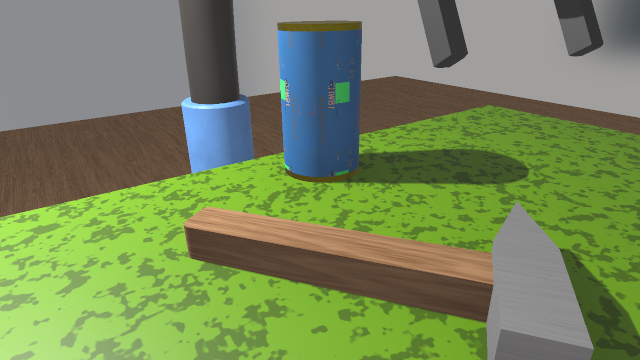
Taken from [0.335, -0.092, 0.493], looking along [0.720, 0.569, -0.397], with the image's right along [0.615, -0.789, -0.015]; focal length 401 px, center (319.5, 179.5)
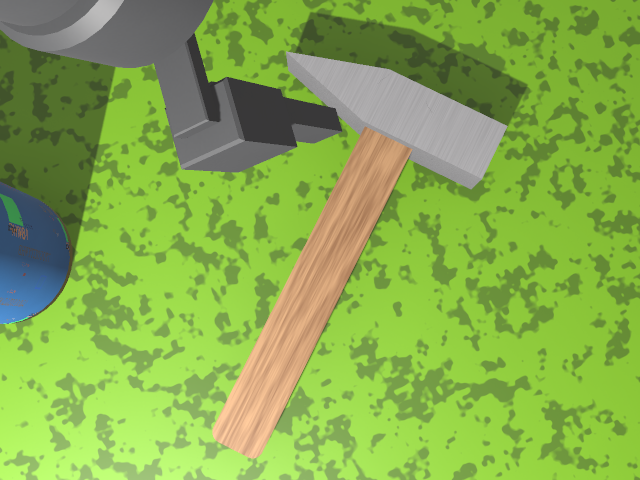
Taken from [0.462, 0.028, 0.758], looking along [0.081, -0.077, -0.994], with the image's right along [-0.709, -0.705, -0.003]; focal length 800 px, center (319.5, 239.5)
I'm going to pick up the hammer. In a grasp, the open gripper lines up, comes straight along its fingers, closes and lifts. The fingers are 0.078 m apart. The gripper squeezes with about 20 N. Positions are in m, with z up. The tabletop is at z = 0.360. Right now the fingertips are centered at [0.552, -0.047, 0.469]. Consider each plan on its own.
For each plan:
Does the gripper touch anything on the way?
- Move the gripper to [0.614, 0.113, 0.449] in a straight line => Yes.
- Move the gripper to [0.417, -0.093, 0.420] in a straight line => No.
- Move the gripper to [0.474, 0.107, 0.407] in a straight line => No.
